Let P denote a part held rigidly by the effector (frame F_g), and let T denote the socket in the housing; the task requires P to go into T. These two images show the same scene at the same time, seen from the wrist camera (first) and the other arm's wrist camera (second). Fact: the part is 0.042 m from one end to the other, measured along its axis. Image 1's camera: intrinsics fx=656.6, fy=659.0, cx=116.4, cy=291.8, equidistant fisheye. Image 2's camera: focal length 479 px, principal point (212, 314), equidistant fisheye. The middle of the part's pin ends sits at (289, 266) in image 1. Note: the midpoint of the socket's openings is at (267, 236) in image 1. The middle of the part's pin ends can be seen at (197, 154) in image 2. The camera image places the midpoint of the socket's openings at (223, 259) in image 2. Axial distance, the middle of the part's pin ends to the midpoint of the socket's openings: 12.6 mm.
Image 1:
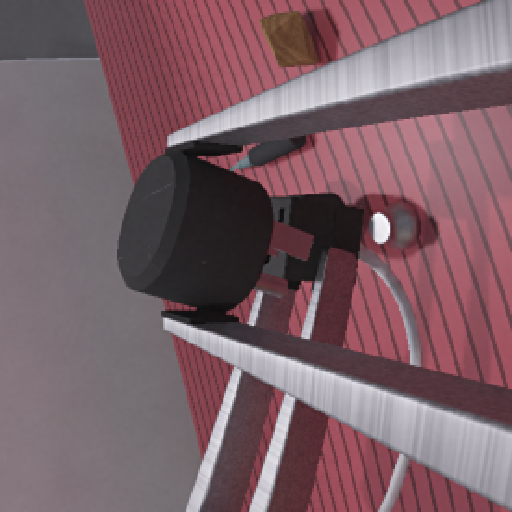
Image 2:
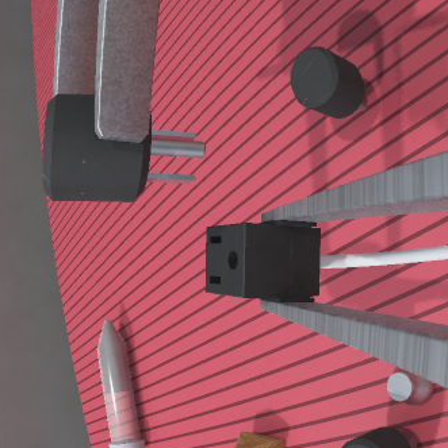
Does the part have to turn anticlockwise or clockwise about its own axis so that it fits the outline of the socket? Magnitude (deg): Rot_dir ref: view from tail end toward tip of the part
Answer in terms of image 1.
1° clockwise
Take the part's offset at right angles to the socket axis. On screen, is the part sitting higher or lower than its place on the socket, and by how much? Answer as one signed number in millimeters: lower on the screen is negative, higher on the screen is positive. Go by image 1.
-7.6 mm
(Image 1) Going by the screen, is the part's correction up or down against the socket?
The correction is up on the screen.
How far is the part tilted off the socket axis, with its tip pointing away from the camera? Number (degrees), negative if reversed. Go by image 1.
0
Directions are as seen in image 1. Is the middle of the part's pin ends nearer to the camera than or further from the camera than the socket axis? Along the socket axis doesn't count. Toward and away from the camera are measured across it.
nearer
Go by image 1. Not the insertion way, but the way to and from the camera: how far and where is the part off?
29.7 mm too close to the camera
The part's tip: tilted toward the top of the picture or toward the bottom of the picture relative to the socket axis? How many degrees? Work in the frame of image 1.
11° down
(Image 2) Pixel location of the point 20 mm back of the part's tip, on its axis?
(127, 150)
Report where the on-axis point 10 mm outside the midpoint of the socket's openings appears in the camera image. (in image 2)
(193, 259)
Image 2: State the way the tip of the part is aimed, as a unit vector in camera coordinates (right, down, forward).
[0.96, -0.01, 0.29]
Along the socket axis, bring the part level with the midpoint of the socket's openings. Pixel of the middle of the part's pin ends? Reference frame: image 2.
(236, 159)
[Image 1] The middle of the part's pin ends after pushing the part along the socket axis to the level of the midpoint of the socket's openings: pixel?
(326, 270)
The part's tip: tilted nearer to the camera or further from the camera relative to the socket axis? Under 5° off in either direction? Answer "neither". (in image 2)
nearer
